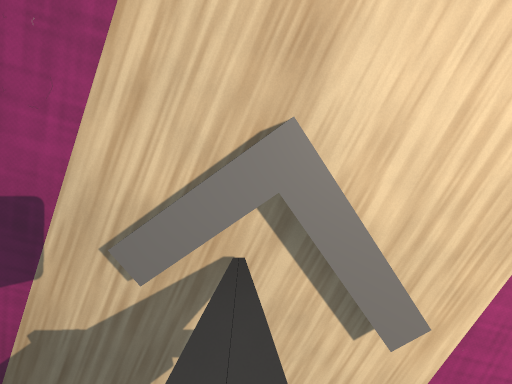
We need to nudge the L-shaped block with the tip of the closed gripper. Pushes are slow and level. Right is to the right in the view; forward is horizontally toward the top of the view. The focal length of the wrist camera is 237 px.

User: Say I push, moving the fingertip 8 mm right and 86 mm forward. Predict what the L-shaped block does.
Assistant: It slides, and turns clockwise by about 30° (seen from above).

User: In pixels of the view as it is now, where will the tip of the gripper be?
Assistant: (253, 101)

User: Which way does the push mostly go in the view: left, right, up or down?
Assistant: up

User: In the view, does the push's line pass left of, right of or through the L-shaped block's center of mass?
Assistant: Left of it

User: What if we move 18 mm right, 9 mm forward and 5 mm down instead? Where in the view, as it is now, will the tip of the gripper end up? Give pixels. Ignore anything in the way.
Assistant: (270, 243)
